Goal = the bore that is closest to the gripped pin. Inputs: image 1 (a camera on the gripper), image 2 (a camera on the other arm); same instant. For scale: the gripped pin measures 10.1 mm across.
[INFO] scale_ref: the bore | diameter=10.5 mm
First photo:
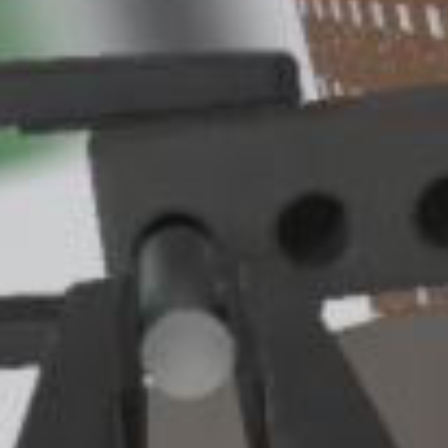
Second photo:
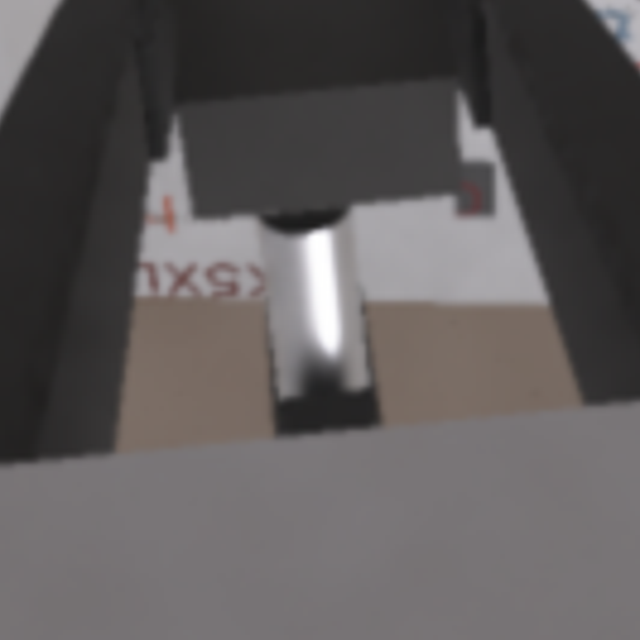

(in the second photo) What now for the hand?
It's lined up and straight, so push it straight in.
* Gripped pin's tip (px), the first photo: (178, 263)
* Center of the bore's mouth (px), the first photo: (176, 251)
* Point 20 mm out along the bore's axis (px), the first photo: (181, 292)
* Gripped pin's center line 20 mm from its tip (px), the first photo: (182, 306)
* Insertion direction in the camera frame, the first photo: [-0.02, -0.32, 0.95]
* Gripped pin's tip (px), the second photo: (303, 202)
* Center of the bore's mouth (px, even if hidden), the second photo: (299, 158)
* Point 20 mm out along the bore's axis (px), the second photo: (314, 298)
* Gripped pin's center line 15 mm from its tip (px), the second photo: (314, 305)
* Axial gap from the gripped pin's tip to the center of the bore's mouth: 6 mm
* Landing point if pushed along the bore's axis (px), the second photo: (298, 158)
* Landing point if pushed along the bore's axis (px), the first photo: (177, 252)
